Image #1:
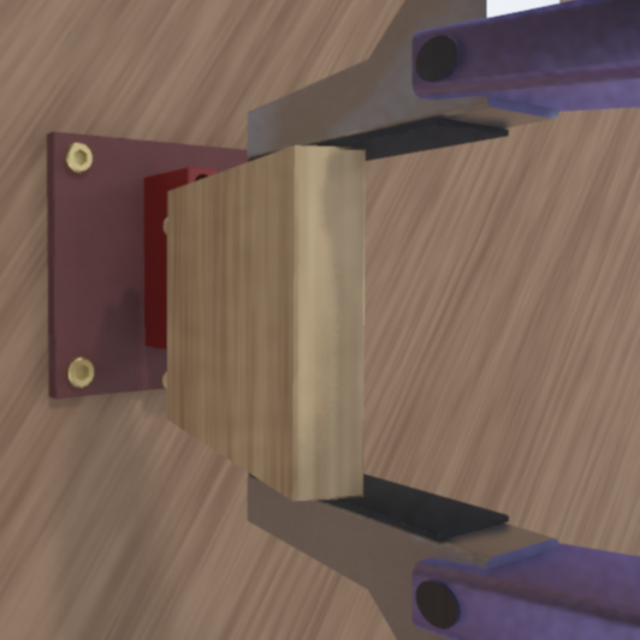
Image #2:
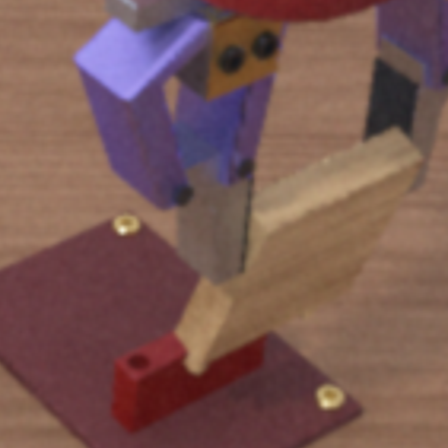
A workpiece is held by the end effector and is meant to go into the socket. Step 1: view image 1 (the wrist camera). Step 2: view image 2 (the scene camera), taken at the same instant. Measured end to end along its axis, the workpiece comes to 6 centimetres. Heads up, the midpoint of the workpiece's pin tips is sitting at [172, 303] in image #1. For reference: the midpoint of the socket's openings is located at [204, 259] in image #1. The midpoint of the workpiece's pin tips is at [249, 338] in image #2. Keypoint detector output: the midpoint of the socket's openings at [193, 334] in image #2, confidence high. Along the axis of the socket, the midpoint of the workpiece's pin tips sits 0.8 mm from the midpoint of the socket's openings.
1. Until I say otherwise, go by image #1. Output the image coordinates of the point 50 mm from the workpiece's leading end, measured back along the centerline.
[292, 318]

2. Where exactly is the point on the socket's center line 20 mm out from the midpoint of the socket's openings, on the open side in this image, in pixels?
[272, 257]

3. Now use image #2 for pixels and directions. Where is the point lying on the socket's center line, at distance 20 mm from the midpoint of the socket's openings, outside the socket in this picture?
[201, 265]

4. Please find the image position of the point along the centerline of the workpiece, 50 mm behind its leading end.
[320, 205]

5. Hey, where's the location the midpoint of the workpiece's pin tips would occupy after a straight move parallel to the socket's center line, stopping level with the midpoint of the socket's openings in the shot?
[249, 340]

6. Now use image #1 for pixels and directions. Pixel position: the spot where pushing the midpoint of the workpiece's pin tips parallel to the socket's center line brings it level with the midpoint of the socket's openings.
[170, 303]

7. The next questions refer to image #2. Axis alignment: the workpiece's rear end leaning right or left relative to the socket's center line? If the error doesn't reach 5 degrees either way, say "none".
Right

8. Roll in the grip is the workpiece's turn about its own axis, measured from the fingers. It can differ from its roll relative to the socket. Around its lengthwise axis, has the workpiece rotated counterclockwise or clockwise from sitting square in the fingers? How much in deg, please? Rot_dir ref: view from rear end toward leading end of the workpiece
0 degrees

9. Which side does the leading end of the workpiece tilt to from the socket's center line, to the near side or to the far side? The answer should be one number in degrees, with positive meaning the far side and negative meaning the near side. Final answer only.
12

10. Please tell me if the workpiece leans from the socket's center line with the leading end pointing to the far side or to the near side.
Far side

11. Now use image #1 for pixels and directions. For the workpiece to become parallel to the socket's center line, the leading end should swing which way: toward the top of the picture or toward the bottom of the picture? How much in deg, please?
Down, 1 degree

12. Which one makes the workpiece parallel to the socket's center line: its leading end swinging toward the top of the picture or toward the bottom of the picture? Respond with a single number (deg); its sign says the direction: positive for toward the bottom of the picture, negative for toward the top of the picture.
1

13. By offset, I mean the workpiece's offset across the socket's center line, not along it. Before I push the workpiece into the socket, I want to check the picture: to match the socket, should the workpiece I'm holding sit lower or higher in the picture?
higher

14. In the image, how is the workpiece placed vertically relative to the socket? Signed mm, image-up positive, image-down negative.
-8.9 mm
